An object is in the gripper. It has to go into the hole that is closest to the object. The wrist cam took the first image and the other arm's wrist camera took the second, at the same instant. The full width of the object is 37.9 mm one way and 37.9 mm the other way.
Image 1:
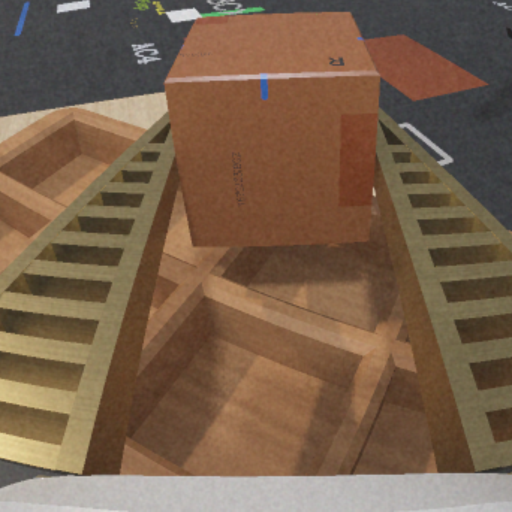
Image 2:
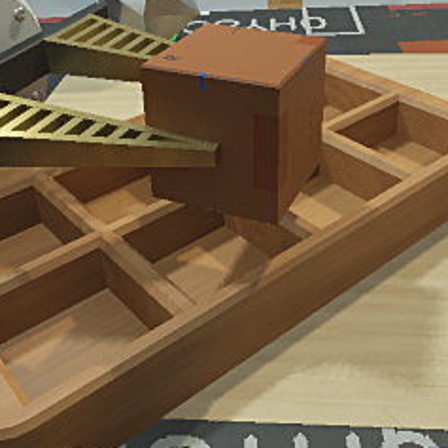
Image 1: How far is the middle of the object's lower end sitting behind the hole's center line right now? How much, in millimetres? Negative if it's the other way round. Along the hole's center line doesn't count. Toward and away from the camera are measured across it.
4.4
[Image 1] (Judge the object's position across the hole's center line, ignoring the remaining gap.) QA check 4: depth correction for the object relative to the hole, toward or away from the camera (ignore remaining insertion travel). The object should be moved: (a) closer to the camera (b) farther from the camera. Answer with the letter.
a
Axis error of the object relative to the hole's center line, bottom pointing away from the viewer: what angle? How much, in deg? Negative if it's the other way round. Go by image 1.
-0.8
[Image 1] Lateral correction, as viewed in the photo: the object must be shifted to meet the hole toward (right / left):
Right
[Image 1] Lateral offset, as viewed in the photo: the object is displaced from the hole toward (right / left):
Left
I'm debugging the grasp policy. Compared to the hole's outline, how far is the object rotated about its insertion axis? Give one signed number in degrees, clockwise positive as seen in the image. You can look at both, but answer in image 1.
-26.8°
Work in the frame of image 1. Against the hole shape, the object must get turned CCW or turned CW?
CW
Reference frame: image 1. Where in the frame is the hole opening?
(326, 246)
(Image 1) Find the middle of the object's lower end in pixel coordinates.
(280, 194)
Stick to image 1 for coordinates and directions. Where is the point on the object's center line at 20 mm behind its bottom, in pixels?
(276, 123)
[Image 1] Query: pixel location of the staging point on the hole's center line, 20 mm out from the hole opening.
(331, 183)
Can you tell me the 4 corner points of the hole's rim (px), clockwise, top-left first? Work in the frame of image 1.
(290, 184), (419, 220), (375, 326), (219, 270)
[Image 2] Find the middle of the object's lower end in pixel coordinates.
(240, 179)
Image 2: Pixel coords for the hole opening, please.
(210, 232)
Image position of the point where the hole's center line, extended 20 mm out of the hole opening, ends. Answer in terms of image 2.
(205, 175)
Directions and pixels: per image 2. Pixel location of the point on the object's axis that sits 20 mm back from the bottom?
(239, 118)
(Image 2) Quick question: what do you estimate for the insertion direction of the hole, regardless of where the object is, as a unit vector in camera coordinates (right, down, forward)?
[0.04, 0.86, 0.51]
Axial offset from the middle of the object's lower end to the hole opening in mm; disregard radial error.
12.7 mm
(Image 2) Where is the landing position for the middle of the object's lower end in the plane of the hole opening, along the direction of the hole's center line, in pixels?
(242, 214)
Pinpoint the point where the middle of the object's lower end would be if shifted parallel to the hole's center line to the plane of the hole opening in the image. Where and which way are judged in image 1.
(280, 232)
